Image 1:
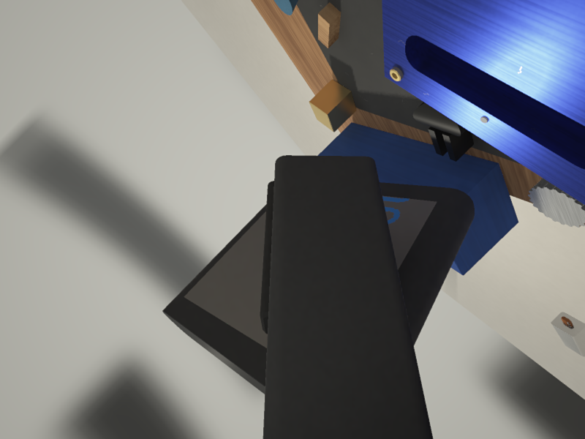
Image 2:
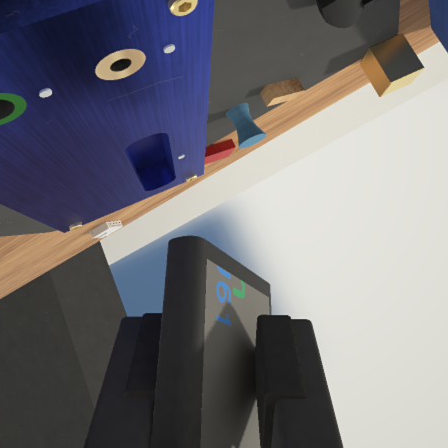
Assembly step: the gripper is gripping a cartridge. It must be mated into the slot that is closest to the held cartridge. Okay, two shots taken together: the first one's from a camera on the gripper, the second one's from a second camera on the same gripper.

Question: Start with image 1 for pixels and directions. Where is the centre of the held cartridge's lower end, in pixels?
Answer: (365, 196)

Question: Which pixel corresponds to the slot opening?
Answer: (494, 98)

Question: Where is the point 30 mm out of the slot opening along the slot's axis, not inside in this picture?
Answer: (402, 187)

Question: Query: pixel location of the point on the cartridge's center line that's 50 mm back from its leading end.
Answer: (243, 358)

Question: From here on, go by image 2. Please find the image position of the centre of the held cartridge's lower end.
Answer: (225, 266)

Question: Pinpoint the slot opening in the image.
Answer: (154, 166)

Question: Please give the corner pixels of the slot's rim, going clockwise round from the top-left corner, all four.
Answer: (122, 146), (167, 128), (176, 180), (146, 193)

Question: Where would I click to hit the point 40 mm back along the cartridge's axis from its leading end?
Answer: (223, 420)

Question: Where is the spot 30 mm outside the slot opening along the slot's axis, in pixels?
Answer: (193, 258)

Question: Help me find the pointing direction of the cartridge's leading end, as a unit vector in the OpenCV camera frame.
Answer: [0.01, -0.84, 0.55]

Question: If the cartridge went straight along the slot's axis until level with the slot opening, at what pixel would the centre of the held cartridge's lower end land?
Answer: (180, 163)

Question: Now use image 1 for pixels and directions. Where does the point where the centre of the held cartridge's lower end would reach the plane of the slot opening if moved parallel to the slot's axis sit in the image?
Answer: (461, 103)

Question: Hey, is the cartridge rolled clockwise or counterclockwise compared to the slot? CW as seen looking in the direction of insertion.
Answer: Counterclockwise

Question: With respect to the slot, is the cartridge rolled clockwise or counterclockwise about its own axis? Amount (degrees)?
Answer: Counterclockwise, 27.4°

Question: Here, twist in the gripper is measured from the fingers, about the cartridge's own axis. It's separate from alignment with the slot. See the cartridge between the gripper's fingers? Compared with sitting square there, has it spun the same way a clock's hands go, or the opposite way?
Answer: It has spun the opposite way to a clock's hands, by 28.2°.

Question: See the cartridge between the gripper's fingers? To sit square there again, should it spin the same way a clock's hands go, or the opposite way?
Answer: It should spin the same way as a clock's hands, by 28.2°.

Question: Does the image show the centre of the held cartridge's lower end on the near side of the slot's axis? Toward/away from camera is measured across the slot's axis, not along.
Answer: No

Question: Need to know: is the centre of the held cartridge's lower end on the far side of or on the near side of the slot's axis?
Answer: Far side

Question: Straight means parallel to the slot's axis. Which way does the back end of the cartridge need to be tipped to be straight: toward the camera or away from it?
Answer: The back end needs to be tipped away from the camera.

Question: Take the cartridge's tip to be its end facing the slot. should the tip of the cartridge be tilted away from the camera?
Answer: no
